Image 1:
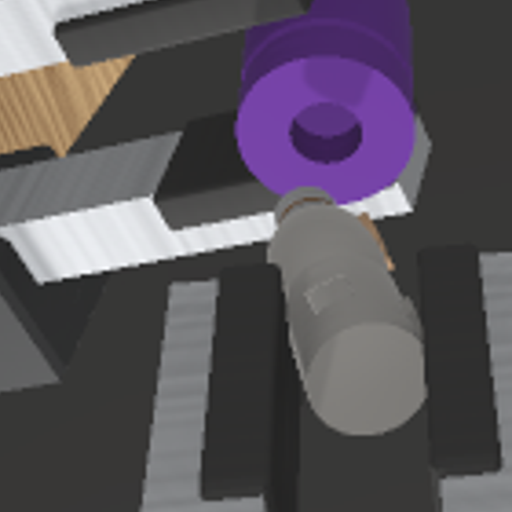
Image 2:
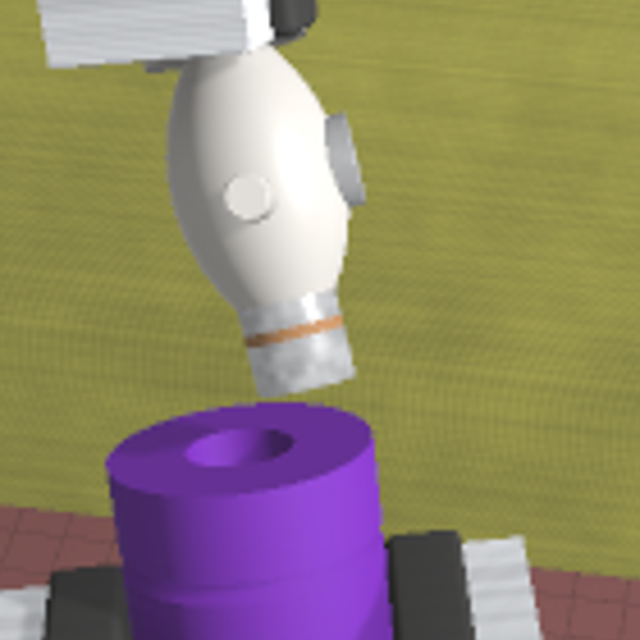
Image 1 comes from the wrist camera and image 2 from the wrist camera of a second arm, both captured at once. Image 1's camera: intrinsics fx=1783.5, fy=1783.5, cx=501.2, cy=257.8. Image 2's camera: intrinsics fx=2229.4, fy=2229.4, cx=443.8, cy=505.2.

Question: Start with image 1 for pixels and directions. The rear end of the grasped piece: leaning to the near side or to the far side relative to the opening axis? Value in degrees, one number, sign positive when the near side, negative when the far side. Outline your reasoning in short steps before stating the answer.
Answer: Leading end at (305, 214)
30 mm back along its center line: (358, 350)
If it were straight, that would be at (297, 416)
The difference has a component of 58.8 px to the near side
At about 8.86 px/mm, that's 58.8 / 8.86 = 6.6 mm
Its rear end leans asin(6.6 / 30) = 13° that way, so its leading end points to the far side
=> 13
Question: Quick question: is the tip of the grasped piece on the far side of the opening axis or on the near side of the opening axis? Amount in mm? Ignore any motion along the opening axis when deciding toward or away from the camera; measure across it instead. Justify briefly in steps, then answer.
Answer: Image 1: leading end at (305, 214), opening at (326, 133)
Image 2: leading end at (307, 387), opening at (239, 447)
Let g be the gap along the axis, d the offset away from image 1's camera, and s the offset to the right in image 1
s ≈ -1.8 mm
In image 1 it looks 8.1 mm out along the axis: 0.54 g + 0.84 d + 0.01 s = 8.1
In image 2 it looks 3.3 mm out along the axis: 0.94 g - 0.16 d + 0.29 s = 3.3
Solving: g = 5.1 mm, d = 6.4 mm
=> 6.4 mm to the far side
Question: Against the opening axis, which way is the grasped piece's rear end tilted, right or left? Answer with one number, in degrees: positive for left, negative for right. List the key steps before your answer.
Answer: Leading end at (305, 214)
30 mm back along its center line: (358, 350)
If it were straight, that would be at (297, 416)
The difference has a component of 58.4 px right
At about 11.74 px/mm, that's 58.4 / 11.74 = 5.0 mm
Its rear end leans asin(5.0 / 30) = 10° that way, so its leading end points left
=> -10
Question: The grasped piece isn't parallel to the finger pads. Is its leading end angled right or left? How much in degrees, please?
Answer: 11° left
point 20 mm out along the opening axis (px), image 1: (322, 253)
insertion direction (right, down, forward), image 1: [-0.06, -0.60, 0.80]
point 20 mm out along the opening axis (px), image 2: (201, 151)
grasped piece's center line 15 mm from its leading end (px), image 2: (251, 155)
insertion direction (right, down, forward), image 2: [0.09, 0.93, 0.37]
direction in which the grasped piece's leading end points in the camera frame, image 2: [0.23, 0.97, 0.13]
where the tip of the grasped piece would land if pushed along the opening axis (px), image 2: (315, 461)
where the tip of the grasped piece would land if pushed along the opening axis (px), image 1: (306, 185)
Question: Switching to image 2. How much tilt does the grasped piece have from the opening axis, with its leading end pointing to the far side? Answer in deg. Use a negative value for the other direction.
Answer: -15
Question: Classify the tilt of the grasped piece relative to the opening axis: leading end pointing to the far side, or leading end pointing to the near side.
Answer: near side
